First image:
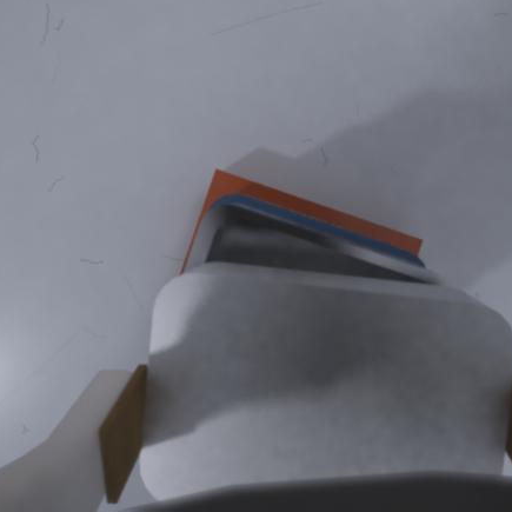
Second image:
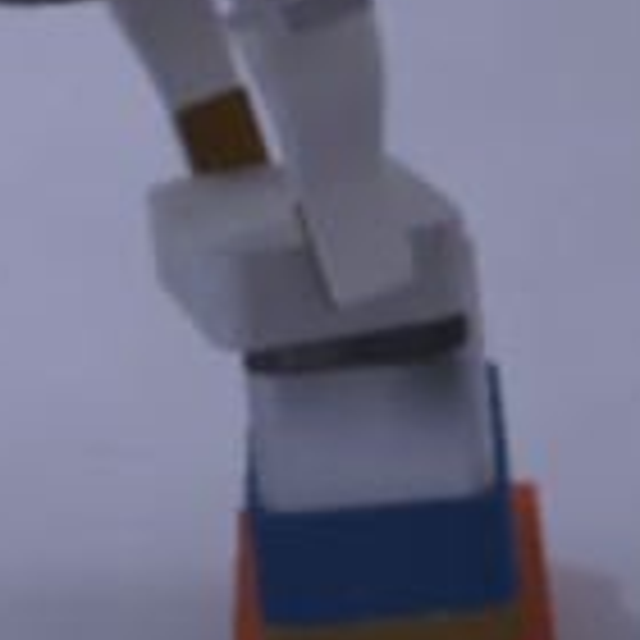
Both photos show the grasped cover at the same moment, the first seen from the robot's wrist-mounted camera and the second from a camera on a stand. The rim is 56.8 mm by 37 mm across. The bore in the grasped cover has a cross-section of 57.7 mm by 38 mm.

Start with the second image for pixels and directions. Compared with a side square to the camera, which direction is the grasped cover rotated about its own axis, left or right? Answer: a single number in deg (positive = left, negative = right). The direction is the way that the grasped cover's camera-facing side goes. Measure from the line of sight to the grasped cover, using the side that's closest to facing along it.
-11

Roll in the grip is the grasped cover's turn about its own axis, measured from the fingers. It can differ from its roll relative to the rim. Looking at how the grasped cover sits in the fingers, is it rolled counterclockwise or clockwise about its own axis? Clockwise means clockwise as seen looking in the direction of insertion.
clockwise

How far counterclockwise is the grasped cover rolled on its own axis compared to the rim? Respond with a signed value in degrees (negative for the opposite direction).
13

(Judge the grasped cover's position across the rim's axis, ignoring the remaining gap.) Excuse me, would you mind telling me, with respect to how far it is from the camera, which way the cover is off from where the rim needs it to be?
Too near the camera

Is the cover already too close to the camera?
Yes

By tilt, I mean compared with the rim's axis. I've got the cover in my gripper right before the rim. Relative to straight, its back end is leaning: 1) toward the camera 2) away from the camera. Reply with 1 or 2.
2

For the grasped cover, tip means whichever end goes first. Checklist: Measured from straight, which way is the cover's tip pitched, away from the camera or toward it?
The tip is pitched 7° toward the camera.
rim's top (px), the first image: [311, 324]
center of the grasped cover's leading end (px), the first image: [322, 374]
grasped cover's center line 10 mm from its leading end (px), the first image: [322, 395]
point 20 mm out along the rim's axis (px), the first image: [323, 360]
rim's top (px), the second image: [362, 300]
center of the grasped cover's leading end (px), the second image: [310, 292]
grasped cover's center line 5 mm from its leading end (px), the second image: [307, 261]
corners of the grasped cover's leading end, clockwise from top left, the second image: [150, 273], [391, 233], [483, 312], [220, 357]
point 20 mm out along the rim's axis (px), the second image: [350, 182]
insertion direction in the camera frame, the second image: [0.05, 0.92, 0.39]
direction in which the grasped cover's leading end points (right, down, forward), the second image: [0.09, 0.96, 0.27]
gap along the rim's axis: 4.0 mm
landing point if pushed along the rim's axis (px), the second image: [313, 315]
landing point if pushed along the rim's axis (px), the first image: [320, 366]
